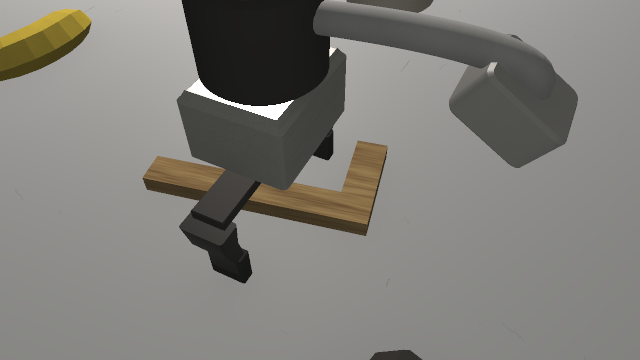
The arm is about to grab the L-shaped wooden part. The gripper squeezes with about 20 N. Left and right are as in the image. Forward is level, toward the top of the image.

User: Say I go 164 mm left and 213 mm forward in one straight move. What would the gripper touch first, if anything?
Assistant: The L-shaped wooden part
